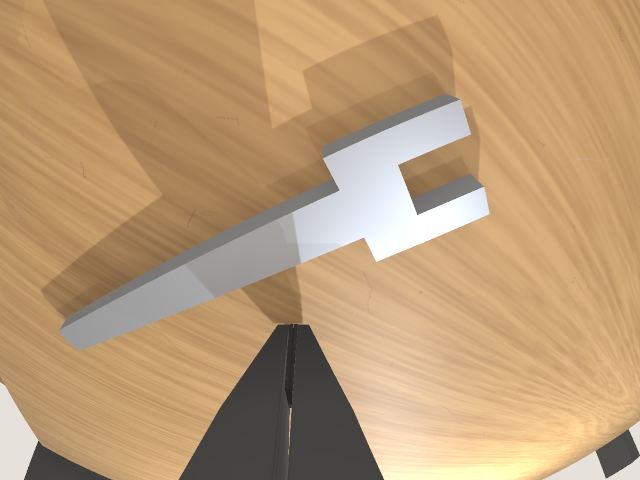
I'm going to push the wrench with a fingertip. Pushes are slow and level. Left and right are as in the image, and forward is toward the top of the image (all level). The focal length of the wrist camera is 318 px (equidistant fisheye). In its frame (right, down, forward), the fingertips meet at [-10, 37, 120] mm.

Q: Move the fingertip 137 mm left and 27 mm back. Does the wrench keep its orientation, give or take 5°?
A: Yes

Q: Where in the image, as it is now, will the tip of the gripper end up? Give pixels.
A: [63, 345]
